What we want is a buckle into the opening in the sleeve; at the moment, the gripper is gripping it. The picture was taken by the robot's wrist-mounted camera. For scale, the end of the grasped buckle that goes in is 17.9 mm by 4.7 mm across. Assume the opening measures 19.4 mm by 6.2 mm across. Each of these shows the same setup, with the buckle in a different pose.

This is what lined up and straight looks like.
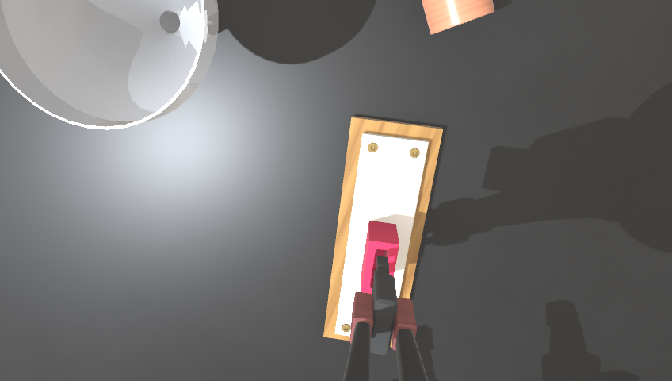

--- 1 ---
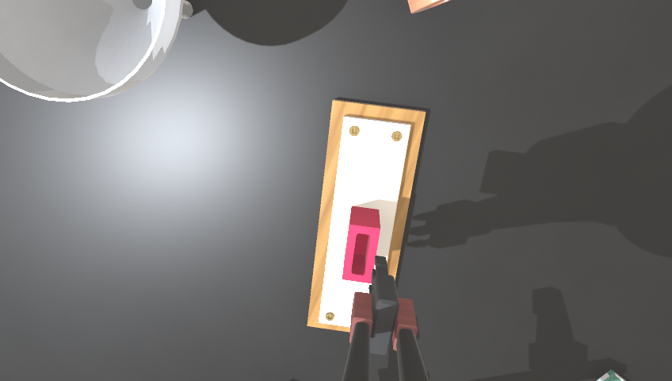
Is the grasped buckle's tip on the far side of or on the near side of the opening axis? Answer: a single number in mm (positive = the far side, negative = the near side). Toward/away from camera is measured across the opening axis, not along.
7.9

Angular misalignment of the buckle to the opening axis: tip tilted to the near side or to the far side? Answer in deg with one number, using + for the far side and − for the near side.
0

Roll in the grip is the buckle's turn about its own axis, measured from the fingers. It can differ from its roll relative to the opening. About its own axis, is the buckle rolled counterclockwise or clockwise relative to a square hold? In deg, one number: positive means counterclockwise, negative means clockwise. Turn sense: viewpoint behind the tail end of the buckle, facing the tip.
-2

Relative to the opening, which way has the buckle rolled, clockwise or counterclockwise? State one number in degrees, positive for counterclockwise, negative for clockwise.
-2

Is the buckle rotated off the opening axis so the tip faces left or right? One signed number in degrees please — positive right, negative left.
-2

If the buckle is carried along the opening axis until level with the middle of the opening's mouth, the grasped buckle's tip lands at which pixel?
(377, 271)

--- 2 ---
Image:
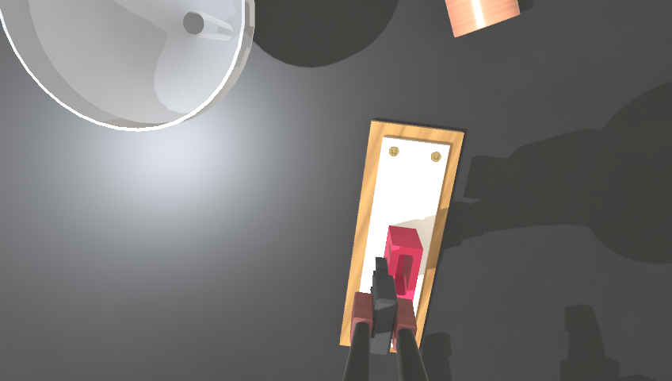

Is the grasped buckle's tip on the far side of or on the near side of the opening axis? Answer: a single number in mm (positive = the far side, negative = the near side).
-2.1

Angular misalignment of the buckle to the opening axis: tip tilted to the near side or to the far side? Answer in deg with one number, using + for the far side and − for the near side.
0

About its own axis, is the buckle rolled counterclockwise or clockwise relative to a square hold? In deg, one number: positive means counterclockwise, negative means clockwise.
0

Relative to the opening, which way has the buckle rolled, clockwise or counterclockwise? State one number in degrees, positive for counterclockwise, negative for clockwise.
0

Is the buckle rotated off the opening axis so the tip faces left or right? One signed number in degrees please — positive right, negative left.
0

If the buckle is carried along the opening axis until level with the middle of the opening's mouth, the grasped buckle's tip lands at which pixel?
(378, 273)

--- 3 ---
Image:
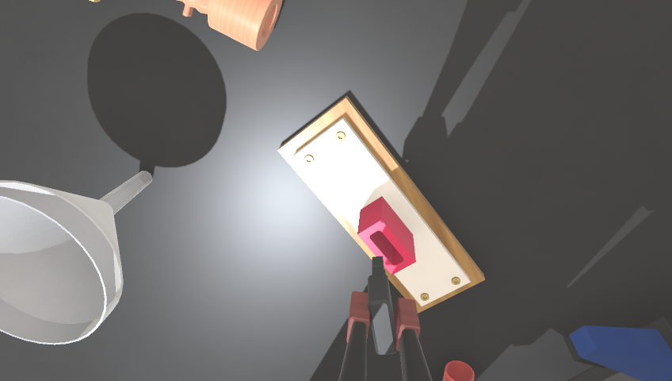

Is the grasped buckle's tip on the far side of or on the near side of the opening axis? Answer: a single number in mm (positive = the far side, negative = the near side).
6.2

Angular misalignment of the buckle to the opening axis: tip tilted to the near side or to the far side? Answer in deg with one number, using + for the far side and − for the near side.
8

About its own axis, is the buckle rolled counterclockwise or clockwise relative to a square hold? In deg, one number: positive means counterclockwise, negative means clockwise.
17

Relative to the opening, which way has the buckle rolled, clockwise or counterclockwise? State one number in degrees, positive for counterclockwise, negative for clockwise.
-27

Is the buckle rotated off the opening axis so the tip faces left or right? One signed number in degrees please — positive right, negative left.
-2

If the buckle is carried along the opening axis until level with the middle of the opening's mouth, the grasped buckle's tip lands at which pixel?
(380, 259)

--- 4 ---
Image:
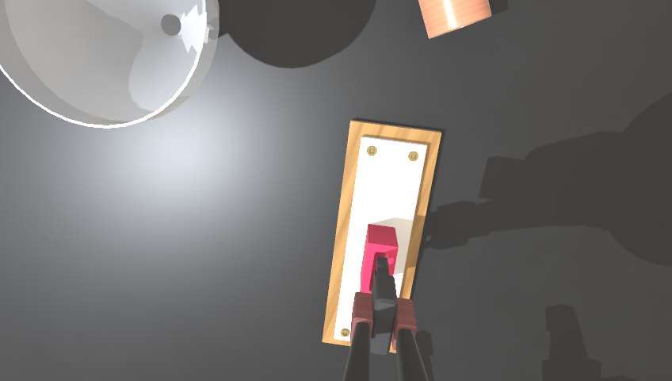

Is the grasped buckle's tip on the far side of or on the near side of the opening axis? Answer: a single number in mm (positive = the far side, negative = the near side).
-0.5

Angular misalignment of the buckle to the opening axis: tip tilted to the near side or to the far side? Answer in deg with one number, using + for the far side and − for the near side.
0

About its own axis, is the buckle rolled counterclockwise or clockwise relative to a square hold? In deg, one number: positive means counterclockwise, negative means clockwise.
0

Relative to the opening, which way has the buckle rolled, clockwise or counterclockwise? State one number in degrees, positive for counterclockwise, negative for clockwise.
0

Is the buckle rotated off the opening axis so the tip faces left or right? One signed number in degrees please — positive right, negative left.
0

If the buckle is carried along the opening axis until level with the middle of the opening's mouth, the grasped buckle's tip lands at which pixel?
(379, 271)
